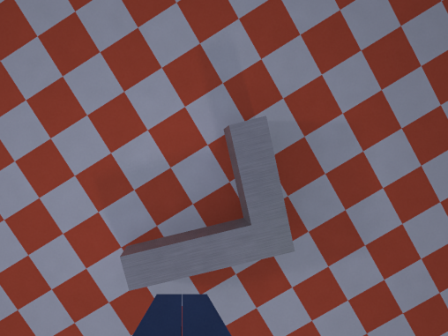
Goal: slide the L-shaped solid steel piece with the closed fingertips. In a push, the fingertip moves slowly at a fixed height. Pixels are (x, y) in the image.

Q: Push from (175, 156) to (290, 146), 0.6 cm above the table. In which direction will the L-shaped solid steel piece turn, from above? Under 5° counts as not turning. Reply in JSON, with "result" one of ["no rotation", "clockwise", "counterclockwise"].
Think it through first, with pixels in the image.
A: In the image, it goes mostly right.
The center of mass is at (223, 220).
The push's line passes above the center of mass.
Pushing right, above the center of mass, turns it clockwise.
Answer: {"result": "clockwise"}
